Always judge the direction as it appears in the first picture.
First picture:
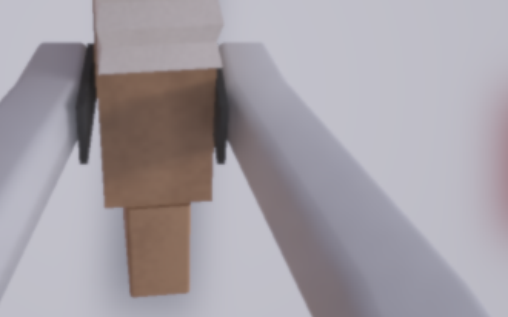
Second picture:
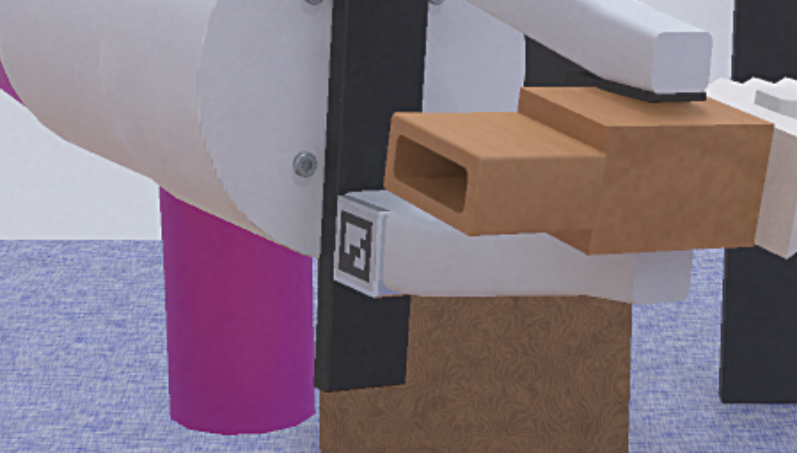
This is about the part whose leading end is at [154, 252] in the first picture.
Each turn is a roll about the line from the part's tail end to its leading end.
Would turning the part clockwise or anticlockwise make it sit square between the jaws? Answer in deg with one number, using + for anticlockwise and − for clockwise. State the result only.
-5
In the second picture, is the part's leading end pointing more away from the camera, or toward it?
toward
